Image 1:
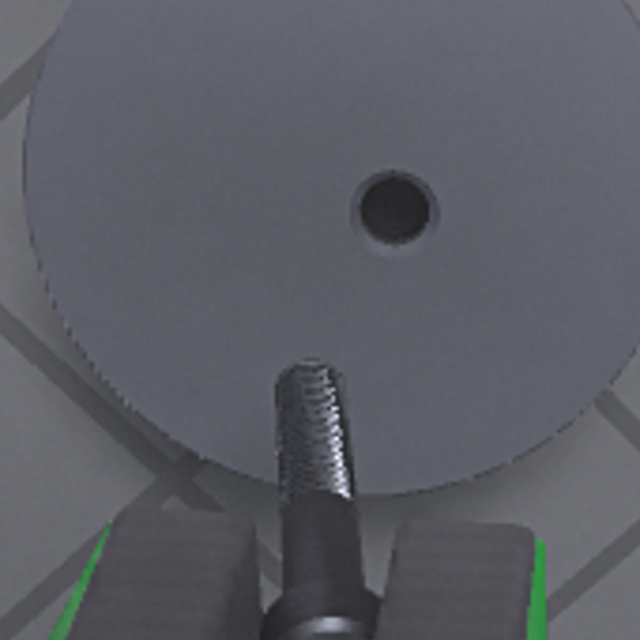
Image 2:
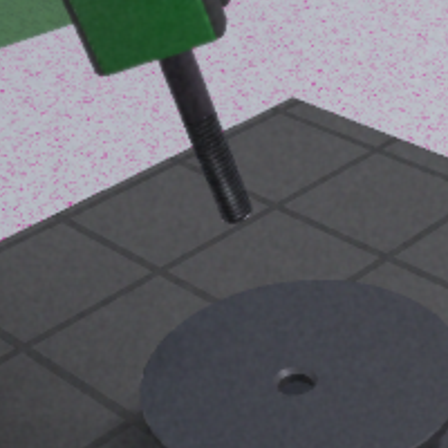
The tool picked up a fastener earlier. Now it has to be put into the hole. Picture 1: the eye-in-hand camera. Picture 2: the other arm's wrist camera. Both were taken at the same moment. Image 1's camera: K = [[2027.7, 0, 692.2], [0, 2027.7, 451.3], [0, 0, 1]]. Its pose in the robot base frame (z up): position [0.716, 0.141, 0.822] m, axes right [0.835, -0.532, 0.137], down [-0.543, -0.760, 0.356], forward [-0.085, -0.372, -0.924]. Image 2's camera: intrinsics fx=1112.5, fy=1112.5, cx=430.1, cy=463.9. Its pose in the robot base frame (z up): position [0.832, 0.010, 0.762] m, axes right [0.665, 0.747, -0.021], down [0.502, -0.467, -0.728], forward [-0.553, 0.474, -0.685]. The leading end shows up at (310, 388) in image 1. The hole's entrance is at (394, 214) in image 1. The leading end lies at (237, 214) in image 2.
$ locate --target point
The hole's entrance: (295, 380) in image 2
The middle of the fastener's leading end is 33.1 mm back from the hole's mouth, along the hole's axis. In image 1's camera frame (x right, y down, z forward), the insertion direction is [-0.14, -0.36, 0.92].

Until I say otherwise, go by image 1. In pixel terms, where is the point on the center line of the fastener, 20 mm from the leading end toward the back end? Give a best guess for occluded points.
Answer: (319, 520)

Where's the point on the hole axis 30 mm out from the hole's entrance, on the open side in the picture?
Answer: (395, 302)

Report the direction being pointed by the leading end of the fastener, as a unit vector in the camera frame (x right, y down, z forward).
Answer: [-0.19, -0.52, 0.83]

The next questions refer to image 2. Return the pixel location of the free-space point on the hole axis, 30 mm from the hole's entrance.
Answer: (277, 247)

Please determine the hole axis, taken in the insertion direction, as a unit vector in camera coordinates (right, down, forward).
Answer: [0.02, 0.73, 0.69]

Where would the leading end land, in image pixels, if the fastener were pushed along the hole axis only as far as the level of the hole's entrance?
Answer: (260, 361)

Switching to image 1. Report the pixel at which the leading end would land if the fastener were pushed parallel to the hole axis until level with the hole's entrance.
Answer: (322, 278)

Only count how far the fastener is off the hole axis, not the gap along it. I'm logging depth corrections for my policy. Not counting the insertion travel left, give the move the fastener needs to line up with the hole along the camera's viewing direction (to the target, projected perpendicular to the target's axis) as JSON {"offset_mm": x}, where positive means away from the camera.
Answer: {"offset_mm": -7.0}

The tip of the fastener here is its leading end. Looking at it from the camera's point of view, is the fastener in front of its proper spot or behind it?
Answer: behind

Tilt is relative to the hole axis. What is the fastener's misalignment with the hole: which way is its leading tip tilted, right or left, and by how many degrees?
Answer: Left, 4 degrees

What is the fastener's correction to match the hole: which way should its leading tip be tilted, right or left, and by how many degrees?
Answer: Right, 4 degrees

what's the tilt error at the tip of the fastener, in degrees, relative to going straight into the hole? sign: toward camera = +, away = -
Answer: +10°

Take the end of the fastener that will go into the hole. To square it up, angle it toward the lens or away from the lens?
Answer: Away from the lens

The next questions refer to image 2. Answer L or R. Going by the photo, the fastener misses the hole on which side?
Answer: L

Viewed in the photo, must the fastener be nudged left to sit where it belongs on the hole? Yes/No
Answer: No
